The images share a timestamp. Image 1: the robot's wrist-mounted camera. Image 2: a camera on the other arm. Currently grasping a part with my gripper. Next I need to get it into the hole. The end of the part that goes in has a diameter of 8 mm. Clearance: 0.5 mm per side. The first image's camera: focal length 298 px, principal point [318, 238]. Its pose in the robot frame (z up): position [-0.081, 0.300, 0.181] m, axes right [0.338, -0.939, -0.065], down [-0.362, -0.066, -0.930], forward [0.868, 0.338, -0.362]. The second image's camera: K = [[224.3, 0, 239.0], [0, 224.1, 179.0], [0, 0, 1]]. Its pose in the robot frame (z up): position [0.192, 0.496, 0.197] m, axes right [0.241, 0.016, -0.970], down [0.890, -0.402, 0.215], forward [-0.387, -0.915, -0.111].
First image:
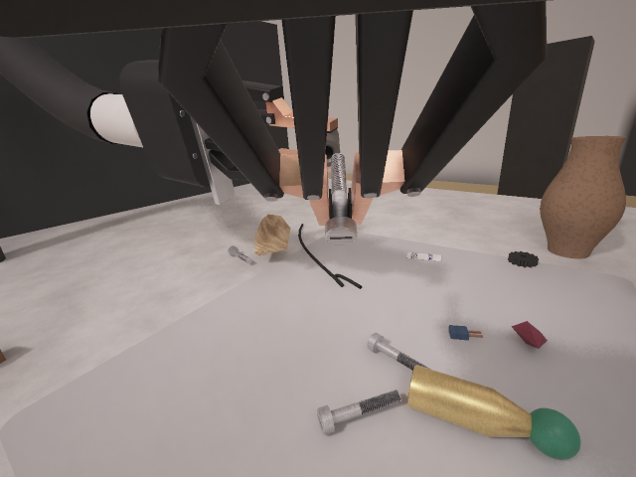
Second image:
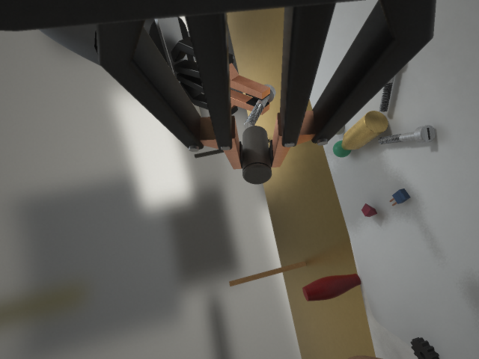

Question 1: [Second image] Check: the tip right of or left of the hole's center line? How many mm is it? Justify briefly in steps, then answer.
Tip at [248, 126], hole at [254, 136]
Gap along the axis ≈ 20.9 mm
Pushed straight in, it lands at [248, 143]
Its miss has a component of 6.5 px left
Scale that way ≈ 1.39 px/mm
Offset = 6.5 / 1.39 = 4.7 mm
=> 4.7 mm left

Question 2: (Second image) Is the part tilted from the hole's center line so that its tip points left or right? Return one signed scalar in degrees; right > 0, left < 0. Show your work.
Tip at [248, 126]
30 mm back along its center line: [259, 106]
If it were straight, that would be at [247, 105]
The difference has a component of 12.2 px right
At about 1.14 px/mm, that's 12.2 / 1.14 = 10.7 mm
Its back end leans asin(10.7 / 30) = 21° that way, so its tip points left
=> -21

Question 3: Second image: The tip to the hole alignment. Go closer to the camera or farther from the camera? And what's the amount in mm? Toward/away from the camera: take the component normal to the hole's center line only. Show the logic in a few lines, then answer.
The second image: tip at [248, 126], hole at [254, 136]
The first image: tip at [337, 157], hole at [326, 153]
Let g be the gap along the axis, d the offset away from the second image's camera, and s the offset to the right in the second image
s ≈ -4.7 mm
In the second image it looks 7.9 mm out along the axis: 0.63 g - 0.78 d - 0.02 s = 7.9
In the first image it looks 6.6 mm across the axis (right is positive): 1.0 d + 0.07 s = 6.6
Solving: g = 21.0 mm, d = 6.9 mm
=> 6.9 mm closer
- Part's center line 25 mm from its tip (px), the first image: [339, 190]
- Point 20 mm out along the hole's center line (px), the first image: [326, 165]
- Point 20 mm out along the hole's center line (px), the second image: [254, 119]
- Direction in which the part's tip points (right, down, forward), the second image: [-0.36, 0.73, -0.58]
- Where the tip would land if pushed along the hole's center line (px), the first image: [337, 146]

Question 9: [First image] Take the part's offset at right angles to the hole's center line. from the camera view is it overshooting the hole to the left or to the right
to the right

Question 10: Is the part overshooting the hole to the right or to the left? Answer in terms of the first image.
right

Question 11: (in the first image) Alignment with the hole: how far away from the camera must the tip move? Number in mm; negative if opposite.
+4.8

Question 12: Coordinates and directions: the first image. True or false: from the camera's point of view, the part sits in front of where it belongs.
True
